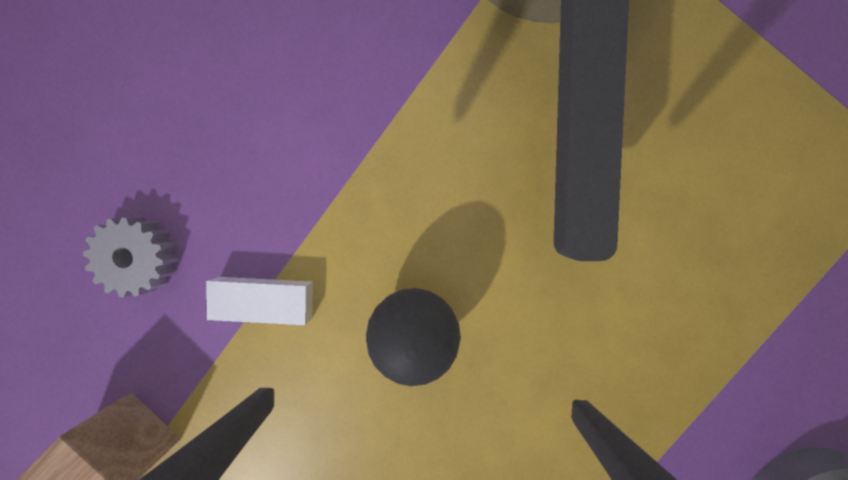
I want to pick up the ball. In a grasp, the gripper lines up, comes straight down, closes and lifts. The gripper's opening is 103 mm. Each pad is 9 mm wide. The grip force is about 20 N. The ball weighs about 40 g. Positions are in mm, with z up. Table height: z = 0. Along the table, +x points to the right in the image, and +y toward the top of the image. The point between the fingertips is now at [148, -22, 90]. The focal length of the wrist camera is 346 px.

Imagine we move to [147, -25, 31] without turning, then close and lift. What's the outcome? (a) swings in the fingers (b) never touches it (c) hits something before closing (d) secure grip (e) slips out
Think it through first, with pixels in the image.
Open fingertips: [324, 341] and [523, 349]
Their height above the table: 31 mm
Way in: clear.
The fingers overlap it by 19 mm from their tips.
Width at the pads: 48 mm
Once gripped, the pads press on it about 15° from head-on.
Weight: about 40 g
Center of mass: [413, 335], 3 mm horizontally from the middle of where it's gripped
The pads can hold that.
Answer: d
